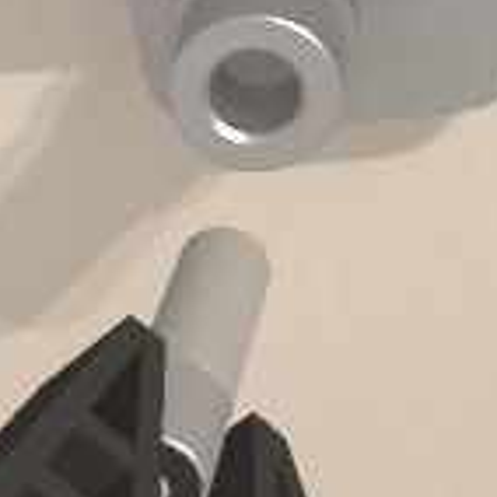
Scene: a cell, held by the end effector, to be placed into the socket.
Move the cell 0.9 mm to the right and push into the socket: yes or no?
No. Swing the cell's tail end 5° to the right and 5° further from the camera, pivoting on its leading end. Then make that move, and guide it straight in.
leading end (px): (224, 267)
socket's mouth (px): (254, 96)
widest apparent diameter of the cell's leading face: 90 px
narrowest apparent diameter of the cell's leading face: 79 px
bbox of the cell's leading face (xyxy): [180, 226, 269, 306]
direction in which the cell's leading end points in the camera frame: [0.19, -0.42, 0.89]
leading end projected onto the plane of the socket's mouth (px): (247, 96)
